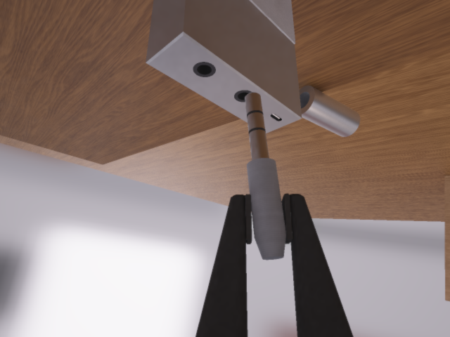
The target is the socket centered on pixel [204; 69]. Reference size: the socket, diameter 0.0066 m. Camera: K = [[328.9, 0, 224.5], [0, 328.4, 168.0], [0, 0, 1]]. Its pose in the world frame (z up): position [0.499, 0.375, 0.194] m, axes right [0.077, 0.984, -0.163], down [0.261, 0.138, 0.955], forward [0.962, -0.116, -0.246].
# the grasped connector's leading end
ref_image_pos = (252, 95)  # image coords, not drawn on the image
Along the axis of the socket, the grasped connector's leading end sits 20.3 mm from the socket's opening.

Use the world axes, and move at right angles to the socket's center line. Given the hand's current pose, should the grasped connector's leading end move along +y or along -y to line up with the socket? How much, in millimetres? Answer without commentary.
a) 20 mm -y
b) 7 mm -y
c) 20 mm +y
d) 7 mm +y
a
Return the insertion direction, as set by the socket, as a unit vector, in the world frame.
[0.14, -0.17, -0.98]
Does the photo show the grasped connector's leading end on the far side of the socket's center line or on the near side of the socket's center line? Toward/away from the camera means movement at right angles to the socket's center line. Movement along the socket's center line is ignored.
near side
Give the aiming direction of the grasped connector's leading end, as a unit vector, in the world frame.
[0.14, -0.24, -0.96]
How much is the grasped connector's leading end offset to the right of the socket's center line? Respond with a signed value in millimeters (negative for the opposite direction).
20
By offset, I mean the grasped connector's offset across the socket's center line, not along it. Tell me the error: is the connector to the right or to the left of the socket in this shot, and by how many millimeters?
To the right, 20 millimeters
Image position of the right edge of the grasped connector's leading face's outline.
(258, 95)
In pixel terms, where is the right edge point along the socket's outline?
(211, 69)
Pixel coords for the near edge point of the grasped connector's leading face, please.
(252, 92)
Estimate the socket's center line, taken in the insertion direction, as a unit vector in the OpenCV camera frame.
[0.01, -0.92, 0.39]
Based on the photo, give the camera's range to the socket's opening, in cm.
15.4 cm
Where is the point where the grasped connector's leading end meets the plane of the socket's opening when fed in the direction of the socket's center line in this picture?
(251, 55)
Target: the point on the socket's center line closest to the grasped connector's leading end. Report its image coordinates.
(202, 108)
